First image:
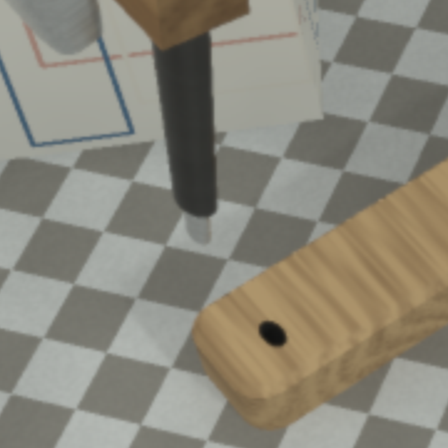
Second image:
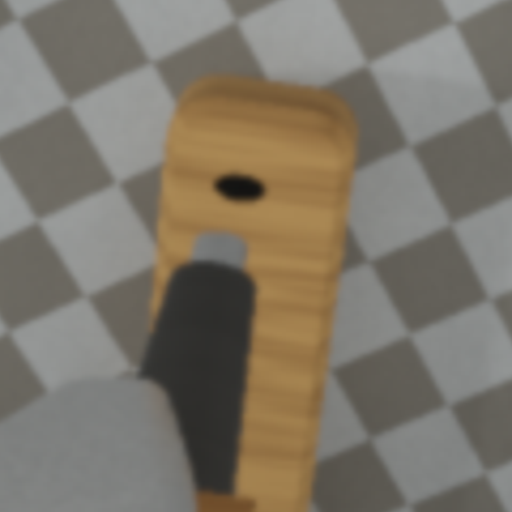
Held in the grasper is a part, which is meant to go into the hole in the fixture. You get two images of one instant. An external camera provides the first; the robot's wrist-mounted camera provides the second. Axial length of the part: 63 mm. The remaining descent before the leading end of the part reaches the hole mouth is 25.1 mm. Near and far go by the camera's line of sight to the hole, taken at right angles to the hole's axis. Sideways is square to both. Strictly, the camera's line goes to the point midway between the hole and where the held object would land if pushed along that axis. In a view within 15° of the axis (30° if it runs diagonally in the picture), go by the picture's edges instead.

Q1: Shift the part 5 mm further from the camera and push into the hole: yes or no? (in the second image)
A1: No. Swing the part's rear end 9.4° nearer to the camera, pivoting on its tip. Then make that move, and push it straight in.
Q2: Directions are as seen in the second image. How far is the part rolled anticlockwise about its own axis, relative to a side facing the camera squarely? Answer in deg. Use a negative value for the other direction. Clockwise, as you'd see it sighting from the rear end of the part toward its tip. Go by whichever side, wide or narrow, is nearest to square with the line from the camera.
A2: 6.4
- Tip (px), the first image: (198, 233)
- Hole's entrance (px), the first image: (272, 333)
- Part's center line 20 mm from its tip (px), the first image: (187, 114)
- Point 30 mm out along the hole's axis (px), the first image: (227, 189)
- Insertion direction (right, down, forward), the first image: [0.04, 0.61, 0.79]
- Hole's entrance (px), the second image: (240, 188)
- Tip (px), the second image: (221, 243)
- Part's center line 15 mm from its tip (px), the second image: (198, 350)
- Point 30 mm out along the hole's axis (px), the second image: (204, 323)
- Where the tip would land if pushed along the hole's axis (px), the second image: (249, 139)
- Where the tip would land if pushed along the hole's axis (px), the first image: (238, 352)
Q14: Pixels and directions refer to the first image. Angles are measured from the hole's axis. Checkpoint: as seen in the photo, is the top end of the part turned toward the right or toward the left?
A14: right
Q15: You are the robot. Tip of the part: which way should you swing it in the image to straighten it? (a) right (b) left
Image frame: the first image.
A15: a
